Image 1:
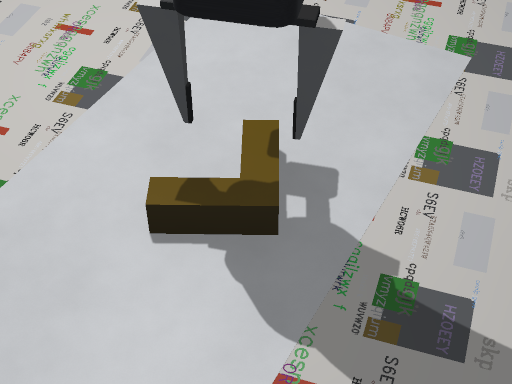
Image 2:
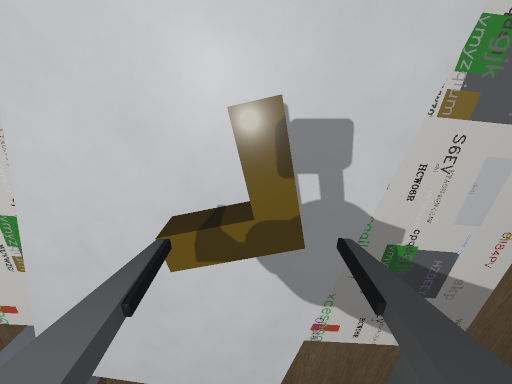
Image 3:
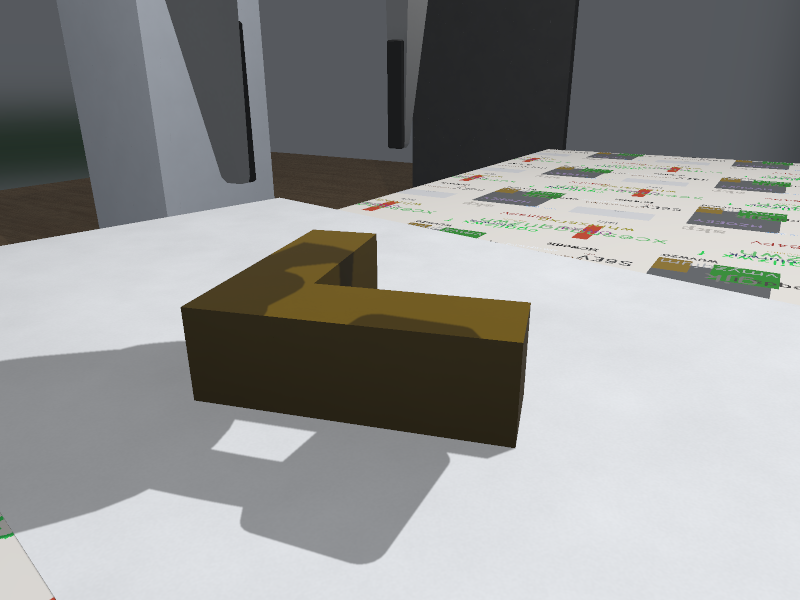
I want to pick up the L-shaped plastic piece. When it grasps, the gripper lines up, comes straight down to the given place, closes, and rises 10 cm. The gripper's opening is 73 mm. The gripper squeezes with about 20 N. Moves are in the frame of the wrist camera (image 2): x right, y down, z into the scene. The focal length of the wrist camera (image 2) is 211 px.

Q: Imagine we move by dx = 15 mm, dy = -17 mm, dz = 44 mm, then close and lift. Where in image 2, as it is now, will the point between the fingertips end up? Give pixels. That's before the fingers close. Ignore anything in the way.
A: (278, 201)

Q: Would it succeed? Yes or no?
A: Yes

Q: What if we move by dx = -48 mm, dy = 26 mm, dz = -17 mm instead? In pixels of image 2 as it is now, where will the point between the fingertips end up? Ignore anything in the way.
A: (122, 325)

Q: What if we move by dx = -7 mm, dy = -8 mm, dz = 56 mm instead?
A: (245, 211)

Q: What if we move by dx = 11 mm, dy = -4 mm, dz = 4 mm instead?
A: (277, 232)

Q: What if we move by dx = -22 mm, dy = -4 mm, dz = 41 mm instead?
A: (219, 221)

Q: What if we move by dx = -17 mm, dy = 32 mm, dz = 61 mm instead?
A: (232, 267)
